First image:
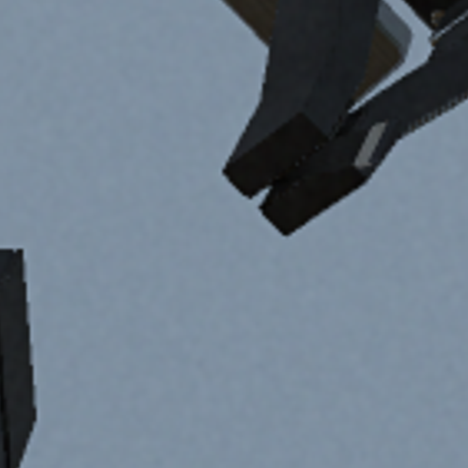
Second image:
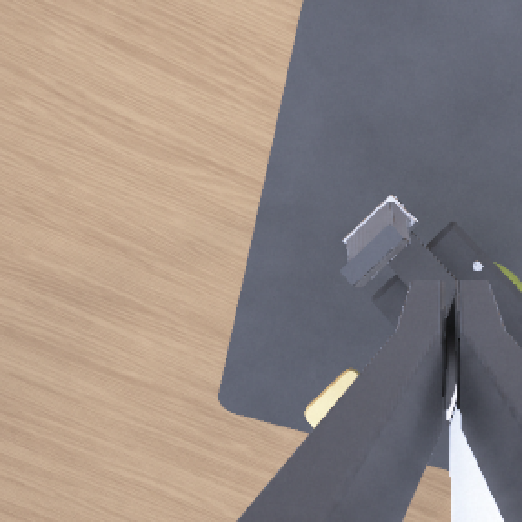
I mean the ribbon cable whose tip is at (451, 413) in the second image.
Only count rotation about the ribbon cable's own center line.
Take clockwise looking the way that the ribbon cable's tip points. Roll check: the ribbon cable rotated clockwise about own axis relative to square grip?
yes
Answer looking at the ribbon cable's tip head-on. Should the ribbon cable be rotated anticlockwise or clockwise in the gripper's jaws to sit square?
clockwise
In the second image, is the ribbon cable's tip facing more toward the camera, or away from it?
away
